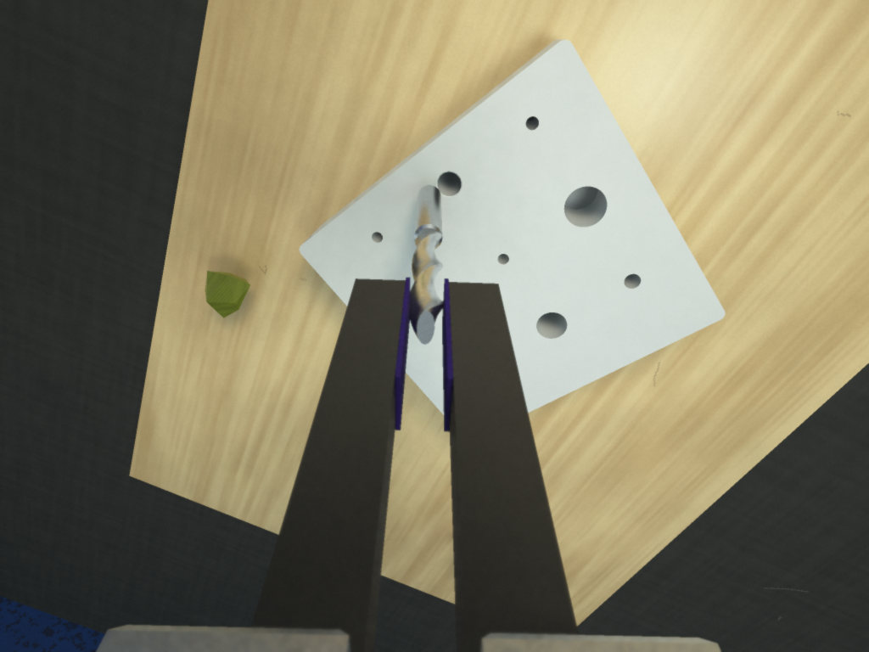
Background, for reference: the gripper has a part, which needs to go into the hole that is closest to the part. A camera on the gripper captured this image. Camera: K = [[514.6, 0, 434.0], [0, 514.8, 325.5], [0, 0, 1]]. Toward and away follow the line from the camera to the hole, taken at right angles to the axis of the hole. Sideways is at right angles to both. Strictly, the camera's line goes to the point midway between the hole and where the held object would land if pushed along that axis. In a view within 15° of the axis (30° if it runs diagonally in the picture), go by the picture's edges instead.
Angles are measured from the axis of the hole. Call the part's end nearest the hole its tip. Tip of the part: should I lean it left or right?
Right.
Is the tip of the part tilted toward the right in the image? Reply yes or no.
no
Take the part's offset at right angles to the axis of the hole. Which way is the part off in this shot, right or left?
It's off to the left.
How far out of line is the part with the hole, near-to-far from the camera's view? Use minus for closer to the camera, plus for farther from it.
+6.2 mm
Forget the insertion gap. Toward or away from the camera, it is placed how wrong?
Too far away from the camera
